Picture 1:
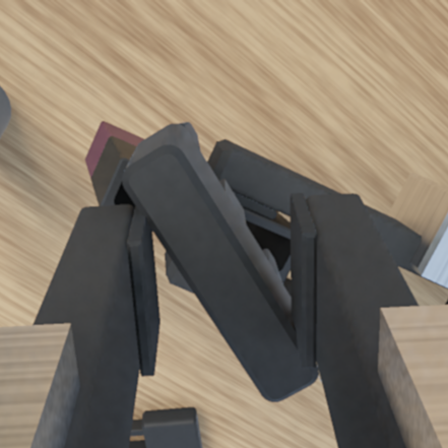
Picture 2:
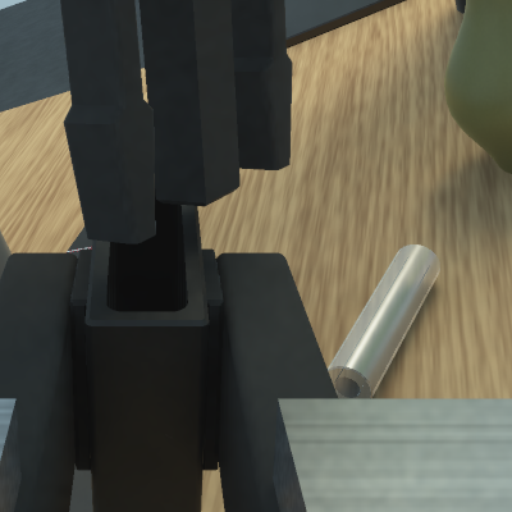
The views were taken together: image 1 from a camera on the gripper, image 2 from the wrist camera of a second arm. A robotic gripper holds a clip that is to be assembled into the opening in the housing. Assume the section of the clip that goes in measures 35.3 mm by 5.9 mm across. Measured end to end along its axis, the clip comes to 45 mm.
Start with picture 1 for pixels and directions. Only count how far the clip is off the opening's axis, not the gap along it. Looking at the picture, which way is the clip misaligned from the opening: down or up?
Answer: Up
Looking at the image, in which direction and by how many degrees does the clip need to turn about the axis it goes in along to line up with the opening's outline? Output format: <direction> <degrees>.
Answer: counterclockwise 33
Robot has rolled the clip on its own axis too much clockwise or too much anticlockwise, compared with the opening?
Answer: clockwise
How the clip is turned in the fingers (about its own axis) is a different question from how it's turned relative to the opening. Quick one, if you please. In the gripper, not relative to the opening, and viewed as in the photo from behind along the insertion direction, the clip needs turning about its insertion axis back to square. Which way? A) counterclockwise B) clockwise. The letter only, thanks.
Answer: B
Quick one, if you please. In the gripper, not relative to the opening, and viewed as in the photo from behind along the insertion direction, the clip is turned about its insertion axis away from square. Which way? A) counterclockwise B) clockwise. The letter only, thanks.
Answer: A
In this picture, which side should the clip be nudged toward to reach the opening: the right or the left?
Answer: It should be nudged toward the left.
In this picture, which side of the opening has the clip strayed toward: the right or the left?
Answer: It has strayed toward the right.
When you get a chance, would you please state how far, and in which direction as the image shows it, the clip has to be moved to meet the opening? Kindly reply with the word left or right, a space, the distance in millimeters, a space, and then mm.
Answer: left 2.1 mm
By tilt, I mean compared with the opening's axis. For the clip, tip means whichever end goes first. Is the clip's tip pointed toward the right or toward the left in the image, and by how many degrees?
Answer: Toward the right, 12°
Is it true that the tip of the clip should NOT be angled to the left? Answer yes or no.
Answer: no
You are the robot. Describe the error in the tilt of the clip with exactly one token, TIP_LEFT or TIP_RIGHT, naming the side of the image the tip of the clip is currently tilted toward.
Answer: TIP_RIGHT
